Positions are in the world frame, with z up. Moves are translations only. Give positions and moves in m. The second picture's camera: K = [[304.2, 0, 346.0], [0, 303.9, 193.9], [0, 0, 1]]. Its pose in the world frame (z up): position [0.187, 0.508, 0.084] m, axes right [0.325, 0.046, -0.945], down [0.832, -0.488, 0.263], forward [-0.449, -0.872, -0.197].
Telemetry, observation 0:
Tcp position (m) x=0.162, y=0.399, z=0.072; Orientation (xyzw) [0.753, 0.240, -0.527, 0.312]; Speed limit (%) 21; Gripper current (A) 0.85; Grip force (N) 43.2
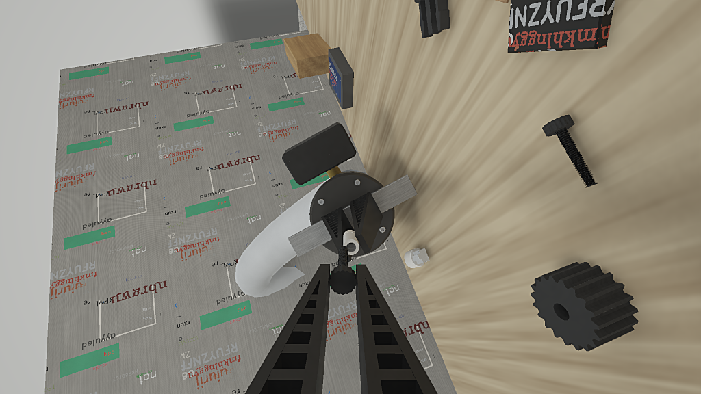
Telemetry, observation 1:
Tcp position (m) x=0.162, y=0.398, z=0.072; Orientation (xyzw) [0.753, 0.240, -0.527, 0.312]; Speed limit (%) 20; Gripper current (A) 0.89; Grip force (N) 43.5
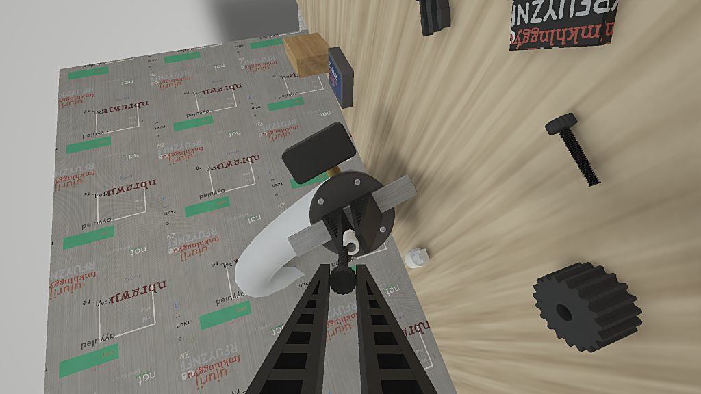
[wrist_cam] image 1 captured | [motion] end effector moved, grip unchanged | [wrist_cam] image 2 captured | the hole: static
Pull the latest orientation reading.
[0.753, 0.240, -0.527, 0.312]

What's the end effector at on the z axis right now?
0.072 m

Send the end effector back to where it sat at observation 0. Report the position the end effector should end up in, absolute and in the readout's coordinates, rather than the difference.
x=0.162, y=0.399, z=0.072
